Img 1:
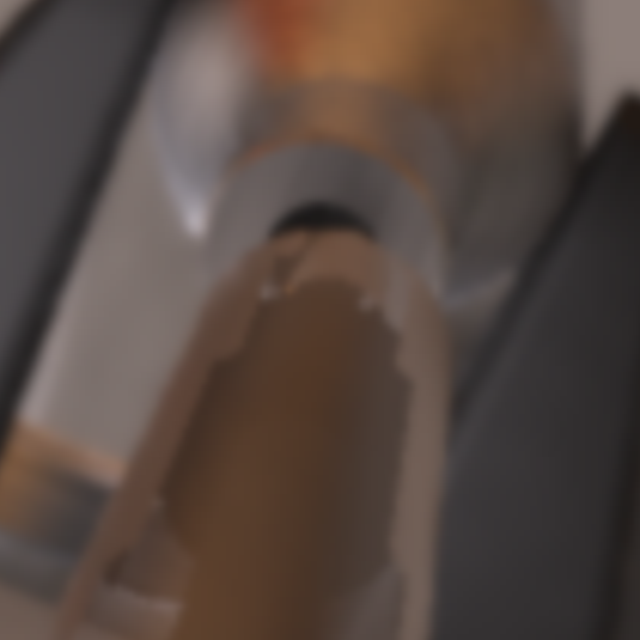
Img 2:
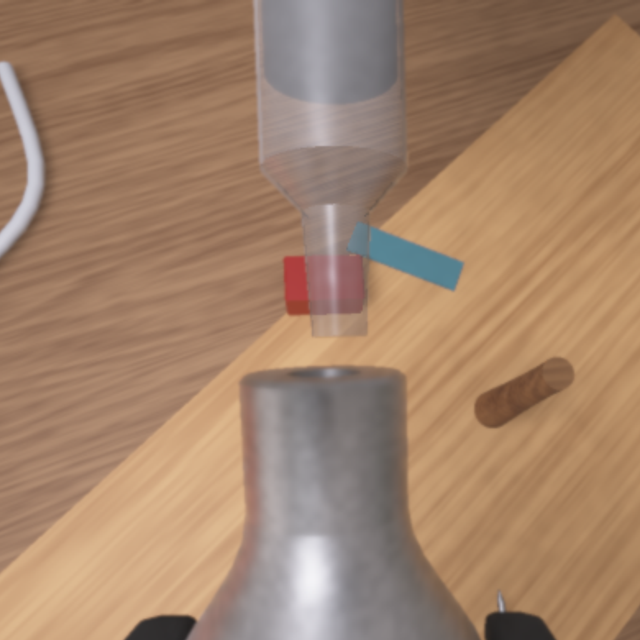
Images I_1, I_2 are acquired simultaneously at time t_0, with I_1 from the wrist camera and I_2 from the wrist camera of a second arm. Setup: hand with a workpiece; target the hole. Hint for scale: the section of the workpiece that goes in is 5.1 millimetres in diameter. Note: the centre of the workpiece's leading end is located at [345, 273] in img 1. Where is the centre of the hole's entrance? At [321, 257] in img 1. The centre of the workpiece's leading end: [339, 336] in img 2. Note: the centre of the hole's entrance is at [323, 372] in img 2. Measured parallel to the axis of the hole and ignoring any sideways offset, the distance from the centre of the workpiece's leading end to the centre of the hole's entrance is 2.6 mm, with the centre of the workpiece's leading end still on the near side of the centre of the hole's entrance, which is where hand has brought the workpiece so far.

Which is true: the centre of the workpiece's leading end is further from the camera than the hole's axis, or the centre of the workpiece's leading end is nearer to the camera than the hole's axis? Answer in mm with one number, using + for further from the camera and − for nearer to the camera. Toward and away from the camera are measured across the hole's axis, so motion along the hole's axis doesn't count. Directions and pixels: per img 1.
-0.6
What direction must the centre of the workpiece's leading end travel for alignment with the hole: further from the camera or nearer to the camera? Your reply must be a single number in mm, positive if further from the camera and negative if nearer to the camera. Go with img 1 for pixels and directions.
0.6
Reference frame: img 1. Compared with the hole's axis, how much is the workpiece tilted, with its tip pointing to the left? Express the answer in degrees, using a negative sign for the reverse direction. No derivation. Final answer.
0
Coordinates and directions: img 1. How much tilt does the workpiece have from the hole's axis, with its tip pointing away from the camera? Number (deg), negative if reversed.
4
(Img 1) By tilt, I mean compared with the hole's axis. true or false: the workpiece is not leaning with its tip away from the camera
false
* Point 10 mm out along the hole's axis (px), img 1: [296, 337]
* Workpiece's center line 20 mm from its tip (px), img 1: [303, 425]
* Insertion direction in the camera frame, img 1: [0.11, -0.21, 0.97]
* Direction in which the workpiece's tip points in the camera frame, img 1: [0.09, -0.14, 0.99]
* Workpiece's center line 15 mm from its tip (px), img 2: [333, 131]
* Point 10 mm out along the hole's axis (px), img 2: [319, 234]
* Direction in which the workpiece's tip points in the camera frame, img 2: [0.03, 1.00, 0.05]
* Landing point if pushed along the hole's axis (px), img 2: [340, 371]
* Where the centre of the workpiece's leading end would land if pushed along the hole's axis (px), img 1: [350, 253]
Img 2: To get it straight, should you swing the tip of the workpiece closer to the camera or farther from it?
farther
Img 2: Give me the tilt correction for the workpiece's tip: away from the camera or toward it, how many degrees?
Away from the camera, 4°
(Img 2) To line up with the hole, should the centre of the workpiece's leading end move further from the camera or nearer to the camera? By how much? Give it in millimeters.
0.6 mm nearer
